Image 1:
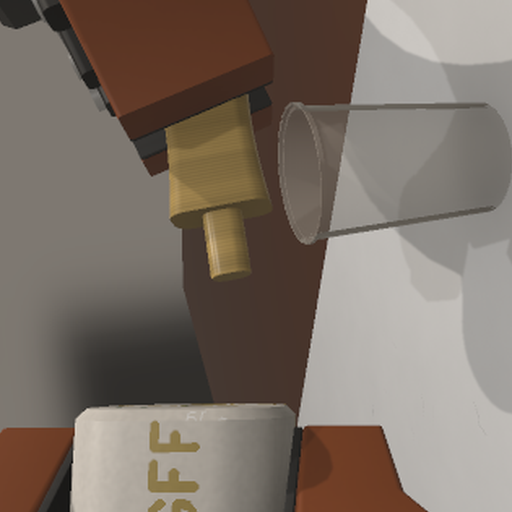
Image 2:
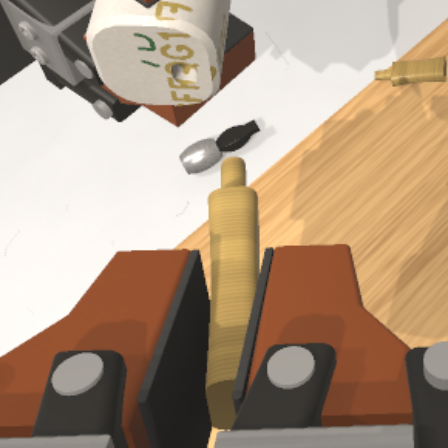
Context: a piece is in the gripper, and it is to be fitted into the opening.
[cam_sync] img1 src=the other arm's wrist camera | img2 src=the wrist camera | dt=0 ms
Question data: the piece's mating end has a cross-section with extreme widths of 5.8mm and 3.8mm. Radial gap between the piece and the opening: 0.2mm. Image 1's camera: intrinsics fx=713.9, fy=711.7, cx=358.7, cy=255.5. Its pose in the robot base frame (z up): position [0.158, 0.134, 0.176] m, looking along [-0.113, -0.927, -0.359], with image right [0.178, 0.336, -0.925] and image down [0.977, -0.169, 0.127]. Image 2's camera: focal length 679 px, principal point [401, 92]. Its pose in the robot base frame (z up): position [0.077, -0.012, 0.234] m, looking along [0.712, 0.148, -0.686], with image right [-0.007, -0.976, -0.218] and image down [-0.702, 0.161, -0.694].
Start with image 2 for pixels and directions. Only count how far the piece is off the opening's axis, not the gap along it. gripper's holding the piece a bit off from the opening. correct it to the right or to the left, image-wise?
to the left
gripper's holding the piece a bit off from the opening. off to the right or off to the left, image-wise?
to the right
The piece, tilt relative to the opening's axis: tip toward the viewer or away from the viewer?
Away
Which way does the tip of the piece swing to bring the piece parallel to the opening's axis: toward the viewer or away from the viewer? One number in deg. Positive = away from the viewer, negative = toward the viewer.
-12
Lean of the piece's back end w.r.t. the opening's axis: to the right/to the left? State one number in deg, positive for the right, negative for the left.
5
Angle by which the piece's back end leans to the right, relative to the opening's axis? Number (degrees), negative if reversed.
5
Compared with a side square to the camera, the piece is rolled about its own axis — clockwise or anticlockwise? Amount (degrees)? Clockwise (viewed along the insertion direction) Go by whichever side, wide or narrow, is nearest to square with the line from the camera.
Anticlockwise, 2°
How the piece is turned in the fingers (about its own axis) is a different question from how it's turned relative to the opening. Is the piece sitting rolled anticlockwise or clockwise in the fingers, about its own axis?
Clockwise
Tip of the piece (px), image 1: [231, 276]
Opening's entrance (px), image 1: [210, 405]
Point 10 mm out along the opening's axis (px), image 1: [212, 325]
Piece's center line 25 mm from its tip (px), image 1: [208, 123]
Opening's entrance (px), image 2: [184, 74]
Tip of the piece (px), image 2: [233, 167]
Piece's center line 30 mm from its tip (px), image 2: [237, 345]
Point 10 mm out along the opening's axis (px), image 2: [175, 122]
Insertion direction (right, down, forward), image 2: [-0.05, -0.82, 0.58]
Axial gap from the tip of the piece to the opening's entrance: 17.9 mm
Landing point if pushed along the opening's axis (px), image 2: [243, 78]
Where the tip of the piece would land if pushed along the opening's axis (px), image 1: [228, 402]
